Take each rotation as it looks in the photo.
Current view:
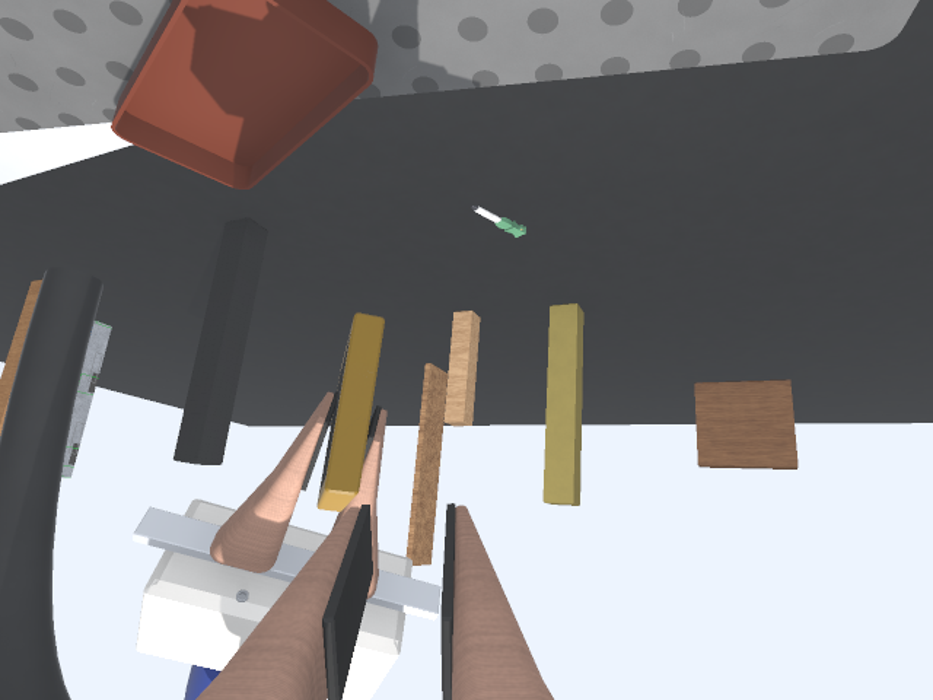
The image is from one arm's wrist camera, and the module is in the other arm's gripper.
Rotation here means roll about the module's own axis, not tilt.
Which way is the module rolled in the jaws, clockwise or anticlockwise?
Anticlockwise
